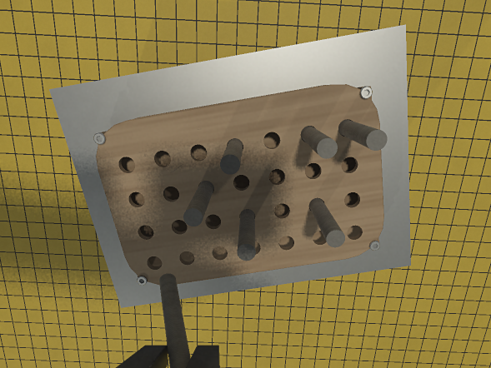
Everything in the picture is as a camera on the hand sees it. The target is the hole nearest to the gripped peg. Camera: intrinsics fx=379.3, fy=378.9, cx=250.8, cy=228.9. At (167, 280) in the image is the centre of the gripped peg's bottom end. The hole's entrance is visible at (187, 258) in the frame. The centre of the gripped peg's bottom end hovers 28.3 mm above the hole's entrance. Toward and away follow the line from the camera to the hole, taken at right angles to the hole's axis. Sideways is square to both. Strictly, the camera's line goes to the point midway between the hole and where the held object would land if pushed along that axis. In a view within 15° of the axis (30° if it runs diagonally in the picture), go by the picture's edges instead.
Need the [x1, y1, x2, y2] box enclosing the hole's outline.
[179, 251, 194, 264]
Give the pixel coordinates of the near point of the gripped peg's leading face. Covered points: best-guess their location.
(170, 273)
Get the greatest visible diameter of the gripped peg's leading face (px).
17 px
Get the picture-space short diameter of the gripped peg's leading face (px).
13 px
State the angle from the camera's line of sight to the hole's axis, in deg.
26°
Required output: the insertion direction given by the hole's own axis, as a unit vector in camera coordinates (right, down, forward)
[0.00, -0.35, 0.94]
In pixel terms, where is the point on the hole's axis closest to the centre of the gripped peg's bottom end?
(176, 286)
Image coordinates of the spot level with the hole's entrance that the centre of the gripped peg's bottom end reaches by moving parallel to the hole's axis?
(179, 252)
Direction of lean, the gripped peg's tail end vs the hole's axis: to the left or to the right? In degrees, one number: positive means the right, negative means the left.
18
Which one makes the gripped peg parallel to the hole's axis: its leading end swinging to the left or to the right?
Right
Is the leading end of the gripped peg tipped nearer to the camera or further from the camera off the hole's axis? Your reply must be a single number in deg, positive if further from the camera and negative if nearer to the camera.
-2
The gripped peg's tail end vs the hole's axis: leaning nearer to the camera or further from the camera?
Further
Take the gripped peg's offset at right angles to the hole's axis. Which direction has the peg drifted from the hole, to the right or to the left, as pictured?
It has drifted to the left.
